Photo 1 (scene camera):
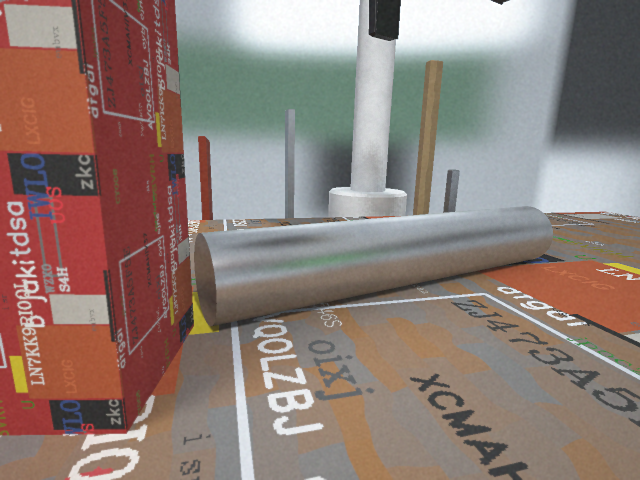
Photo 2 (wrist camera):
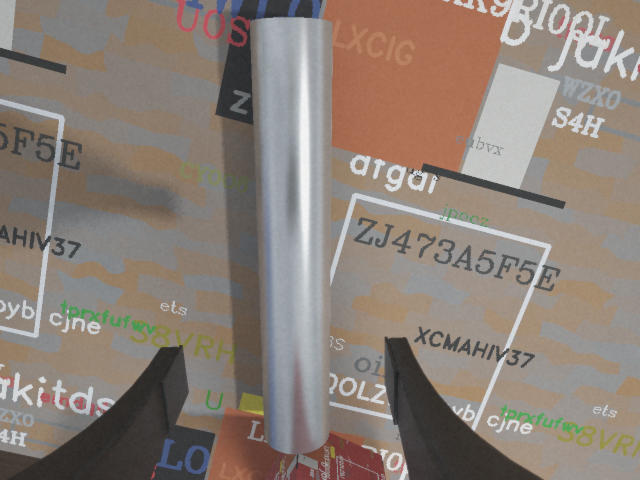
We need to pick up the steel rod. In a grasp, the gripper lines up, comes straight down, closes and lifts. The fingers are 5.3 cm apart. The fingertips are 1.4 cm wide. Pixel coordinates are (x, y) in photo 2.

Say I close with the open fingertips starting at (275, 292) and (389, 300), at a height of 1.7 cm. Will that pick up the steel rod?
No.

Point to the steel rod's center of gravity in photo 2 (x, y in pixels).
(294, 251)
